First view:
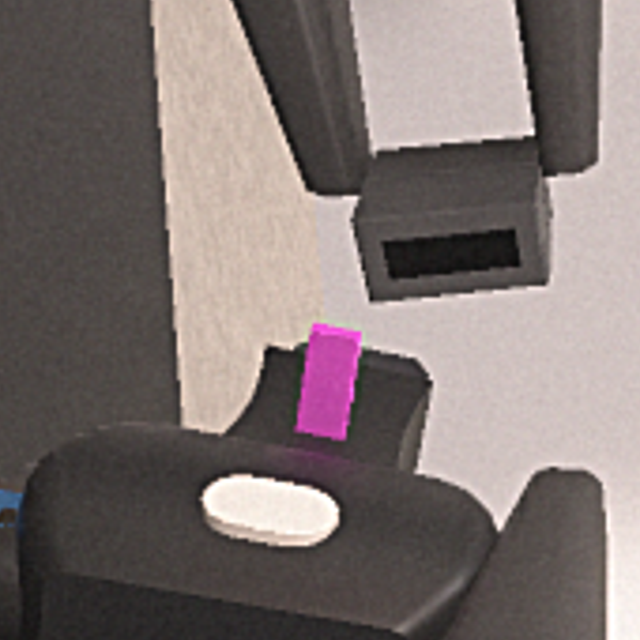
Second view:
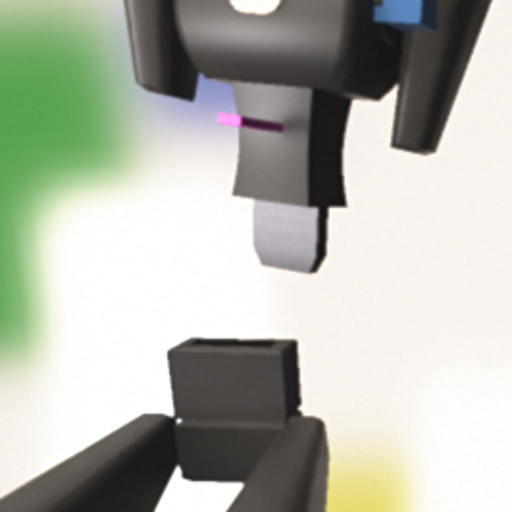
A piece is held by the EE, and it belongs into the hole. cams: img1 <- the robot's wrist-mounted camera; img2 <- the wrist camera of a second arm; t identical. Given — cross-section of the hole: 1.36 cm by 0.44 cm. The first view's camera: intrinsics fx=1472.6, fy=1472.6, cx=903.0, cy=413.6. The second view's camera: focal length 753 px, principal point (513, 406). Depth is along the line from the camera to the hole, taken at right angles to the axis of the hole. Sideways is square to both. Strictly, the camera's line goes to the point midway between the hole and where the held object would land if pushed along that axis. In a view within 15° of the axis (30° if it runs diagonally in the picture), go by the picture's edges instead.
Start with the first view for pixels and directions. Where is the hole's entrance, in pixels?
(452, 254)
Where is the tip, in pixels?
(367, 359)
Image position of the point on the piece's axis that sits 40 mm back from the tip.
(257, 607)
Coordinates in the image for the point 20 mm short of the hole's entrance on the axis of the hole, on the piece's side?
(437, 335)
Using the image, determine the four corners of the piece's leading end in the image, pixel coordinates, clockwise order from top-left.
(319, 337), (417, 359), (413, 380), (316, 359)
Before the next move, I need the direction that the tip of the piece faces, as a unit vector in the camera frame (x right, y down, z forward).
[-0.11, -0.50, 0.86]
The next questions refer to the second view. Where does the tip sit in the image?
(288, 269)
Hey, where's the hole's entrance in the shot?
(233, 343)
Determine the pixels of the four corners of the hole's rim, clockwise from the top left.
(187, 345), (198, 339), (278, 341), (270, 347)
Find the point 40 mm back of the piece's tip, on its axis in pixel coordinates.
(296, 8)
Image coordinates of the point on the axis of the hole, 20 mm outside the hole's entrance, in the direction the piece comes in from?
(222, 220)
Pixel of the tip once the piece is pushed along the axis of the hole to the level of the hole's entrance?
(293, 337)
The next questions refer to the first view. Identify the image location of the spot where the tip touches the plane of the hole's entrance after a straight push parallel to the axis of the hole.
(380, 310)
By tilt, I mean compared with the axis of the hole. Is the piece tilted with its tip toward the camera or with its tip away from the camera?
It's tilted 3° with its tip toward the camera.
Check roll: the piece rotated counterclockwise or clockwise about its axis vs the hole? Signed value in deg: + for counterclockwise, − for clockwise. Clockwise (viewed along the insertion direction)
-20
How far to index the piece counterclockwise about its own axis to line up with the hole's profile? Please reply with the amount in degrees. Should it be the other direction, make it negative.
20
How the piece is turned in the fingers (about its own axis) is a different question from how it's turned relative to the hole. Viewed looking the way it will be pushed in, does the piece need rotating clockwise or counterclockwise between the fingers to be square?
counterclockwise
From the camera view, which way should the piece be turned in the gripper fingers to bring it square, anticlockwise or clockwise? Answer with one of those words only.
anticlockwise
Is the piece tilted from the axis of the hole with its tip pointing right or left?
right
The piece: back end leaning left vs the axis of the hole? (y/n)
yes
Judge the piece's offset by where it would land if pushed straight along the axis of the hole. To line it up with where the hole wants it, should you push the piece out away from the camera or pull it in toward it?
Pull in
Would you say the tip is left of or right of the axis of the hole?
left
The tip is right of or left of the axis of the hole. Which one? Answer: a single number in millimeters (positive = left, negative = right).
5.7
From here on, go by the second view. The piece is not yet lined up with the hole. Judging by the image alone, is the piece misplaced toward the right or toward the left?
Toward the right
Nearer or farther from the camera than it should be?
farther
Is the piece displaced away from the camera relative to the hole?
Yes
